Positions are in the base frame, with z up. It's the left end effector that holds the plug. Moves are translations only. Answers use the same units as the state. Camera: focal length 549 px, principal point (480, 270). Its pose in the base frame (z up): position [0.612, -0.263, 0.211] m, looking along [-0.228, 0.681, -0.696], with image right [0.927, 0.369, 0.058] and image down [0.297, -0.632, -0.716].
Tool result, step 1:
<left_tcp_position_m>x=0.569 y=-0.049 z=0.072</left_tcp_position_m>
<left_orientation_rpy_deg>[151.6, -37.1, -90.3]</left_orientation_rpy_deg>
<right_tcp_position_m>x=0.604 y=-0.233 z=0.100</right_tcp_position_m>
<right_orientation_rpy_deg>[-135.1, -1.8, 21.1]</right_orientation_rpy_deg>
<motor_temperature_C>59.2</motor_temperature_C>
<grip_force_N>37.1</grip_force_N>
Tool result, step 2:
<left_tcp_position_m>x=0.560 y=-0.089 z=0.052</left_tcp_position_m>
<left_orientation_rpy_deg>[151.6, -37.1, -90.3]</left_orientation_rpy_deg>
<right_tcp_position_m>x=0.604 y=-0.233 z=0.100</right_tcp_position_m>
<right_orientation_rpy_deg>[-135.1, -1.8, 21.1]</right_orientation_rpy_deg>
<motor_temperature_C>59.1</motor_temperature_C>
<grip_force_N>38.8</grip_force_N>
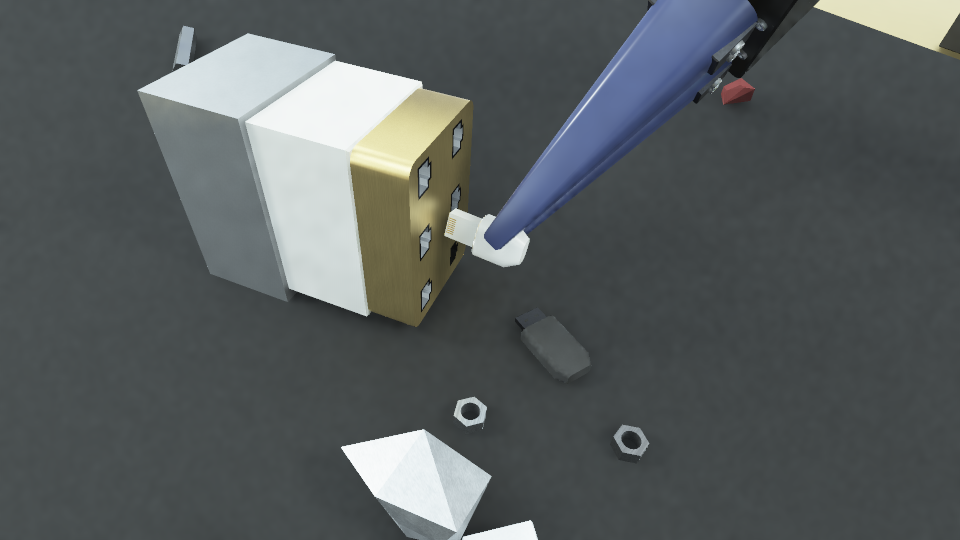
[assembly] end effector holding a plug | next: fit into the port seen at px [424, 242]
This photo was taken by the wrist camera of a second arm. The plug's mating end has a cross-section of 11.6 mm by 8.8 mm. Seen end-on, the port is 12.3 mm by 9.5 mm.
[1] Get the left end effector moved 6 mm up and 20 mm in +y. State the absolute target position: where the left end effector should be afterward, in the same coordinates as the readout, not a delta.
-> x=0.560 y=-0.069 z=0.058
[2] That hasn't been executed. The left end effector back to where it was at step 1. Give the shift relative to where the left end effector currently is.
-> x=0.009 y=0.040 z=0.020
